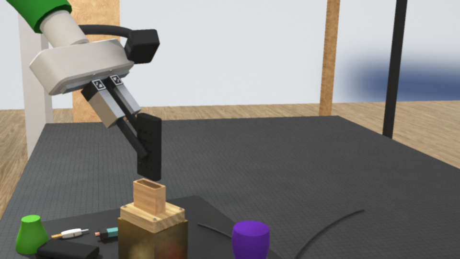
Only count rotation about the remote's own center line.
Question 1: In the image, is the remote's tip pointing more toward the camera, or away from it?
Away
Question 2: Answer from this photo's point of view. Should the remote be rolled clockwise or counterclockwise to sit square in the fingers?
Counterclockwise
